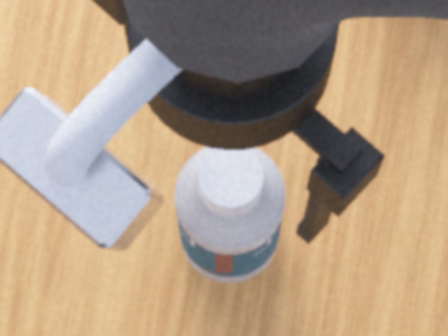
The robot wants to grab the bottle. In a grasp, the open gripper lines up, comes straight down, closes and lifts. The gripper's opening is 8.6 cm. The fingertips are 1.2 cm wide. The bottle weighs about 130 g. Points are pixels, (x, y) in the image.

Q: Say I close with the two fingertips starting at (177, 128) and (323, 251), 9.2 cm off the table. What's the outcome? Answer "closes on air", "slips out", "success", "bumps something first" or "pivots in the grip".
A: success
